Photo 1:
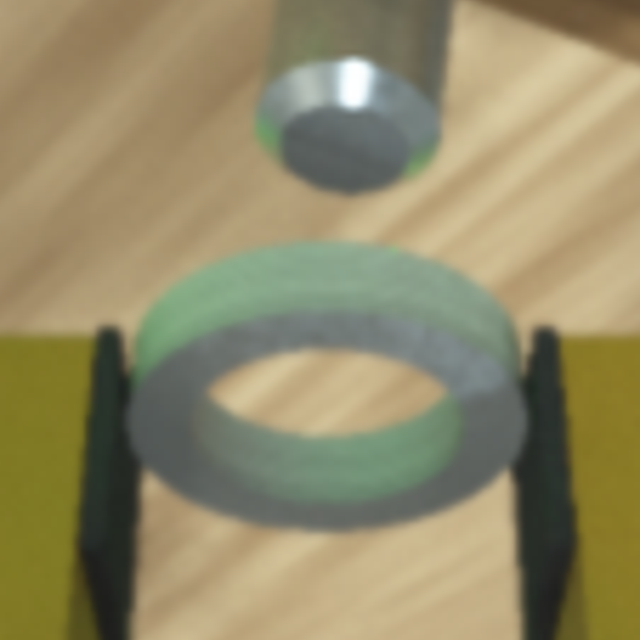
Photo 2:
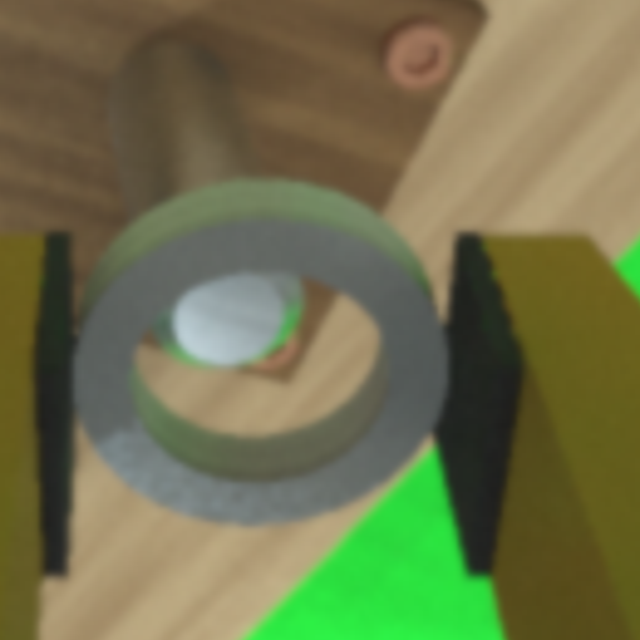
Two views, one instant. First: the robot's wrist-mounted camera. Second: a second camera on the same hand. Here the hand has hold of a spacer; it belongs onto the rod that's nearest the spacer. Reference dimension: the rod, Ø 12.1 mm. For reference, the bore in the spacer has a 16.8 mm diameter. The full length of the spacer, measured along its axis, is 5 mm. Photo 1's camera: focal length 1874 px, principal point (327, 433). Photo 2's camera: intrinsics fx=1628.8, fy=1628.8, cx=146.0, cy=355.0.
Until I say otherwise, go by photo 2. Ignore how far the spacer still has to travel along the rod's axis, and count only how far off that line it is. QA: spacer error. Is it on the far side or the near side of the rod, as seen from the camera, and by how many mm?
Near side, 6.5 mm
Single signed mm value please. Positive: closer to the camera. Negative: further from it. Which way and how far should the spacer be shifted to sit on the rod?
-6.5
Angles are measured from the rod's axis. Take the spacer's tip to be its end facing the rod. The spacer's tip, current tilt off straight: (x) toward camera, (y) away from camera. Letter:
y
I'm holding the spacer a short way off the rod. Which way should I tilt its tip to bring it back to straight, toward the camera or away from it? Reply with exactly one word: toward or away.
toward
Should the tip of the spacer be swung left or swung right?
It should be swung left.
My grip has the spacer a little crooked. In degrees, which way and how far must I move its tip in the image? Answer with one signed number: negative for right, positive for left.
6°
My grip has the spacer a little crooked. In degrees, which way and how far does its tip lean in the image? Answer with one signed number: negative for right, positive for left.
-6°
